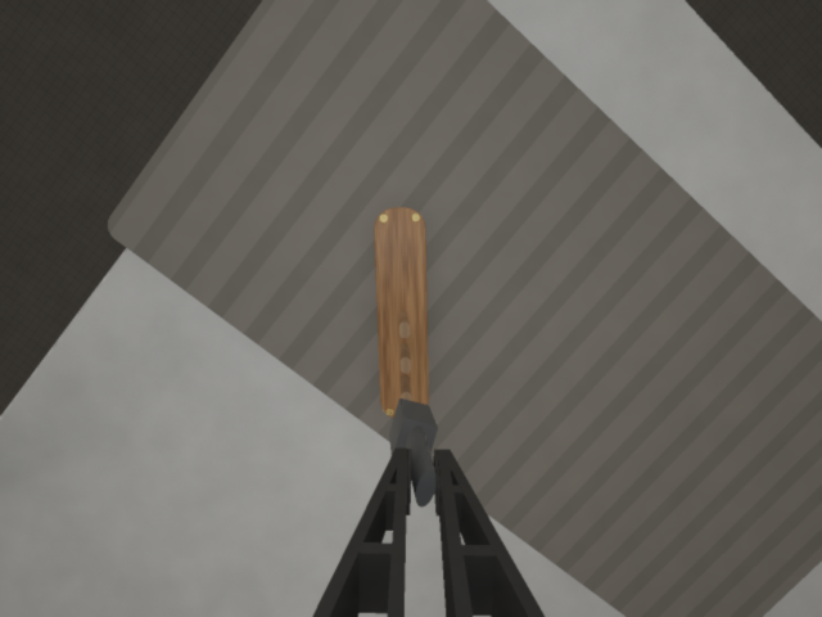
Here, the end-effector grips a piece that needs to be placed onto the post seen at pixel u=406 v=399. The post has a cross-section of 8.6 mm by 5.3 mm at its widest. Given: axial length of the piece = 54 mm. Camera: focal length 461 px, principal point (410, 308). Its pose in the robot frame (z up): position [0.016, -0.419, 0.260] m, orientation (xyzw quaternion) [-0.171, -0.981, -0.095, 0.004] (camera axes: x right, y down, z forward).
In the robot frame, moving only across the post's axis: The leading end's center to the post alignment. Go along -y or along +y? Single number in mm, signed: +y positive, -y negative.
14.0

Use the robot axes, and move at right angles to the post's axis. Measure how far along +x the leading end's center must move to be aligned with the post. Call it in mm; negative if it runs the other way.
4.2

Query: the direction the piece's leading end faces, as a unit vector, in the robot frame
[0.07, 0.05, -1.00]

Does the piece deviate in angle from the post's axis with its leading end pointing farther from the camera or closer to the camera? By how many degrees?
4° farther

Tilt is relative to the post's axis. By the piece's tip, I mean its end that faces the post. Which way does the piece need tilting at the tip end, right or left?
Right

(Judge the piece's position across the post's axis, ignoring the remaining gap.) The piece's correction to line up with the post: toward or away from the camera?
Away

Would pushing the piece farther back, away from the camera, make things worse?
No

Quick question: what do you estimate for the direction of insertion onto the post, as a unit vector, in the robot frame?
[0.00, 0.00, -1.00]

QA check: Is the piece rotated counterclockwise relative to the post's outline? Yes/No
No

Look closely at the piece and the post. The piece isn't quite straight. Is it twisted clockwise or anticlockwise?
clockwise

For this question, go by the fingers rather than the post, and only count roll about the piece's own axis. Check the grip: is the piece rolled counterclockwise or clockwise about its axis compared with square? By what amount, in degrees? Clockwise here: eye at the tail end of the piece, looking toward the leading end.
15° clockwise
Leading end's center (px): (409, 420)
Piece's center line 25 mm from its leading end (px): (415, 446)
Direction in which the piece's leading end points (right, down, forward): [-0.09, -0.11, 0.99]
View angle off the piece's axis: 21°
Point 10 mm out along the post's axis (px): (407, 407)
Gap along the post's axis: 57.7 mm
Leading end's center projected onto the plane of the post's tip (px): (405, 372)
